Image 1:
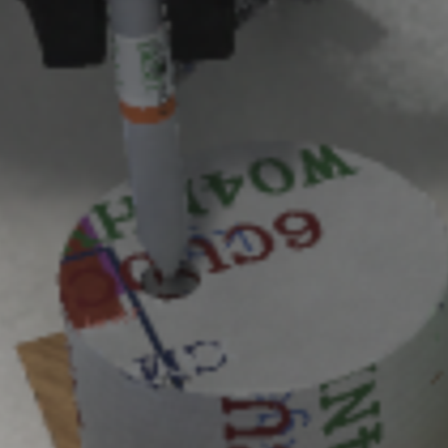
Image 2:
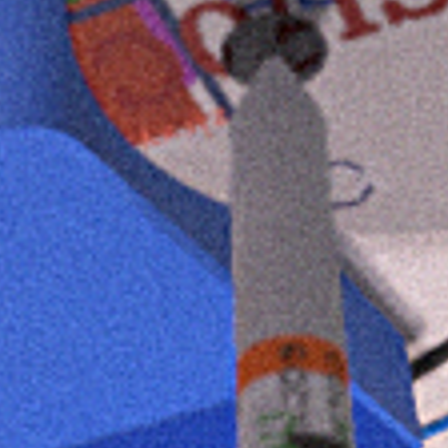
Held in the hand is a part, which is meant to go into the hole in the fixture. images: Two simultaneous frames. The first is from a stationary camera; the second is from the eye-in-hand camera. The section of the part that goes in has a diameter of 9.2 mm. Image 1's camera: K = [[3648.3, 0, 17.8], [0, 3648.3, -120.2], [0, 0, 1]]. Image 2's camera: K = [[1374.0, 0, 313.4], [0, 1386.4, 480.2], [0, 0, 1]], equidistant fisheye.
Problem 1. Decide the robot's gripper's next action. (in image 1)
It's lined up and straight, so guide it straight in.
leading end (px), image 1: [169, 271]
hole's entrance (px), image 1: [170, 279]
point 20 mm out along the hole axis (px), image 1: [159, 189]
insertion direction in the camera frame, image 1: [0.12, 0.83, 0.55]
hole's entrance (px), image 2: [274, 53]
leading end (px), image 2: [274, 65]
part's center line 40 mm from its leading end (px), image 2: [294, 412]
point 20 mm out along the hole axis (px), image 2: [283, 205]
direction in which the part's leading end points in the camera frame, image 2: [-0.06, -0.87, 0.49]
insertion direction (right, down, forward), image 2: [-0.06, -0.87, 0.49]
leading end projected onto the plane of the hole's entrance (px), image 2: [273, 53]
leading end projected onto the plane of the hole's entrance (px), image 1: [169, 279]
